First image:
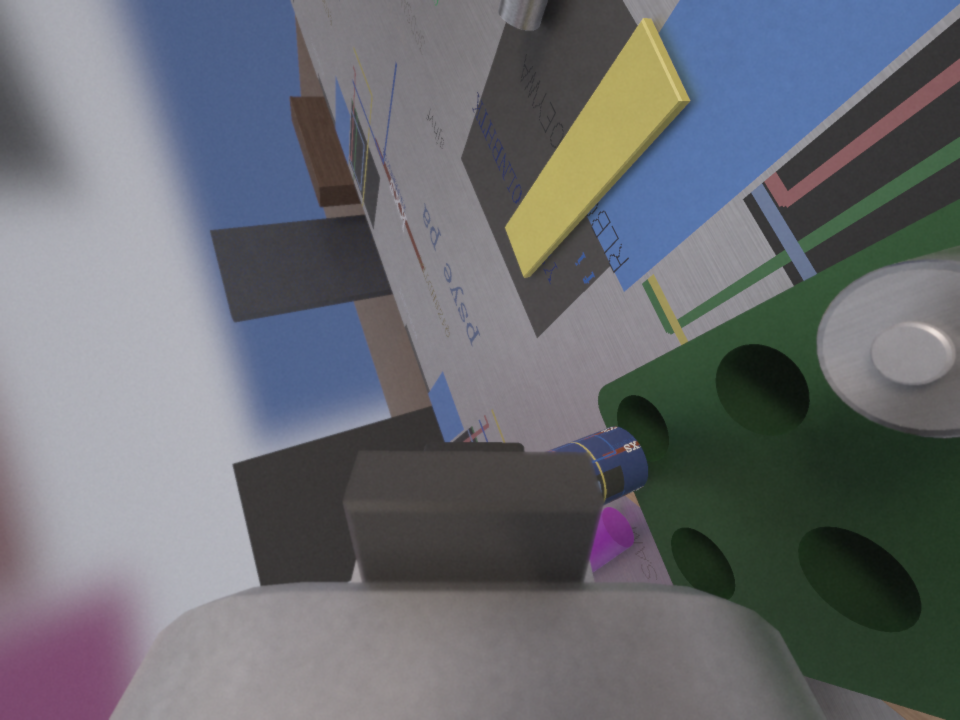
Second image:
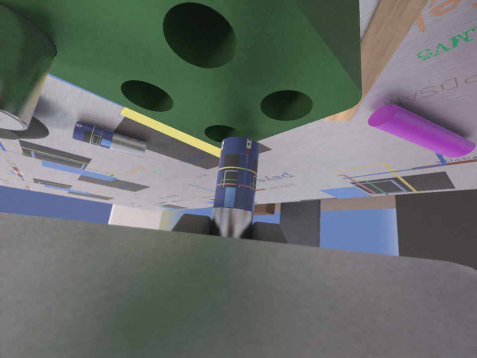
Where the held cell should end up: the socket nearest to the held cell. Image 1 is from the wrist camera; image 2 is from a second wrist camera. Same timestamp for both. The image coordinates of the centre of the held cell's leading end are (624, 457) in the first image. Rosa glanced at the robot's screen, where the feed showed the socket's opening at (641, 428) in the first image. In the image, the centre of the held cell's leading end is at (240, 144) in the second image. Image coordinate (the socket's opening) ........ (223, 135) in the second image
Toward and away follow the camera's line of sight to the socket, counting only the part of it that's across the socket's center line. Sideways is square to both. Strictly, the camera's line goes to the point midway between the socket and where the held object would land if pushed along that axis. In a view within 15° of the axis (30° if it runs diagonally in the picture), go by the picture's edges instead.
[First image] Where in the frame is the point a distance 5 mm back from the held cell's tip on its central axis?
(610, 463)
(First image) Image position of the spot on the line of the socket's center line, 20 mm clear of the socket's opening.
(582, 451)
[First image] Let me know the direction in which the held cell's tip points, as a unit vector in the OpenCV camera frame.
[0.89, -0.24, 0.39]
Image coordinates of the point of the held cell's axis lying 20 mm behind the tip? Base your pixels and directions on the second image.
(236, 184)
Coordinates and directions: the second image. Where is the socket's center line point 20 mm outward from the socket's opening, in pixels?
(218, 174)
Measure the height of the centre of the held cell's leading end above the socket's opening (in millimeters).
4.2
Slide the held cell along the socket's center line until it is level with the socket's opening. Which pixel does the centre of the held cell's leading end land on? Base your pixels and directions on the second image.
(241, 136)
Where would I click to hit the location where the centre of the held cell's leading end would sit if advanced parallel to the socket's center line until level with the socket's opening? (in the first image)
(635, 452)
